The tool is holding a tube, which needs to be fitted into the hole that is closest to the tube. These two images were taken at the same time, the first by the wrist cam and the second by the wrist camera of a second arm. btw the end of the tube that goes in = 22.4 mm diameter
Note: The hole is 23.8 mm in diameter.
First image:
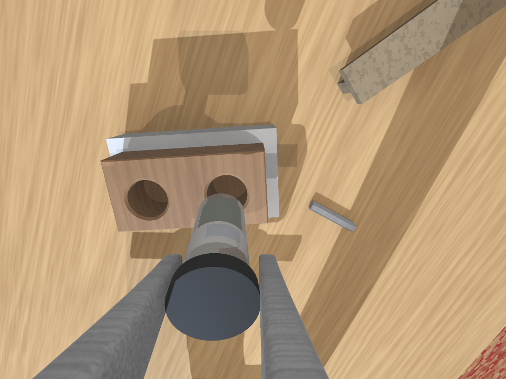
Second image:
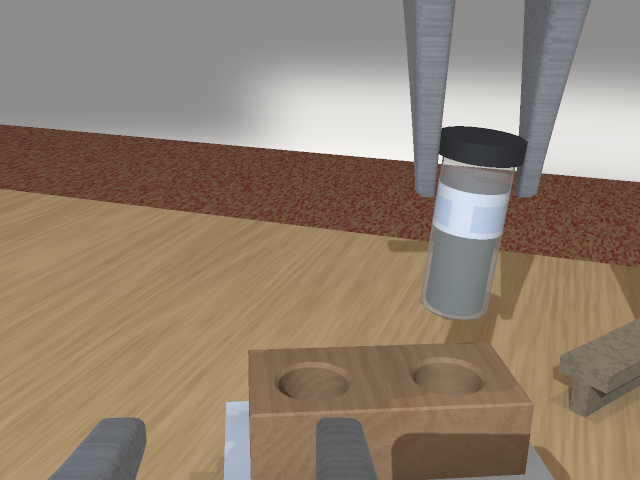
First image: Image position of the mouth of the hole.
(226, 195)

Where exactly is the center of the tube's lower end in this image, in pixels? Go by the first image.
(221, 213)

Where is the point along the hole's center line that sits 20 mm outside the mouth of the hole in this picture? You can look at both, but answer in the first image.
(223, 208)

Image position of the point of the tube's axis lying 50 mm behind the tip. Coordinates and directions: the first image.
(215, 285)

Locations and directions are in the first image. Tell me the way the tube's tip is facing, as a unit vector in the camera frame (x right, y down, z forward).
[-0.07, -0.36, 0.93]

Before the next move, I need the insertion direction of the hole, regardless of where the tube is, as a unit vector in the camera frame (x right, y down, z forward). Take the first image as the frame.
[0.00, -0.32, 0.95]

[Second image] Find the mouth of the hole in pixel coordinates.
(447, 375)

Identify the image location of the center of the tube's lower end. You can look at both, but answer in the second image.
(453, 306)

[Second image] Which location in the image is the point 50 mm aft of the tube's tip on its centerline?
(478, 162)

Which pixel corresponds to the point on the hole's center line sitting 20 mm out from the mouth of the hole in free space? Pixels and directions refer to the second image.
(452, 323)

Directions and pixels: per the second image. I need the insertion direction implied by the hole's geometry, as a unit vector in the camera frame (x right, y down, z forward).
[-0.02, 0.95, 0.32]

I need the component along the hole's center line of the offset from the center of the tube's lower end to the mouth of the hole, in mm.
26 mm

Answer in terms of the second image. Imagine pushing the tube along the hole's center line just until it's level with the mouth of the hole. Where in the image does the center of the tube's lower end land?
(447, 375)

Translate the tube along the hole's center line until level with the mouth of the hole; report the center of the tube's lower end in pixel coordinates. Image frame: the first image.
(226, 195)

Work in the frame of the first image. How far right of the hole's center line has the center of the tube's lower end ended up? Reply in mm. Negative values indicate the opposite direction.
0

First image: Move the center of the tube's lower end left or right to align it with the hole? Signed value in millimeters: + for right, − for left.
0

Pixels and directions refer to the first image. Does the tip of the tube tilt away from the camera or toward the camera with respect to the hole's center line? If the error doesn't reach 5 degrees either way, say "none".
none

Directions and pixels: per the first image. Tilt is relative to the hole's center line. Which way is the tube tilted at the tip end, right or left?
Left

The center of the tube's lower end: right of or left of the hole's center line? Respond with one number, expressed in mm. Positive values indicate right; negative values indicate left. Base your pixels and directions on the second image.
0
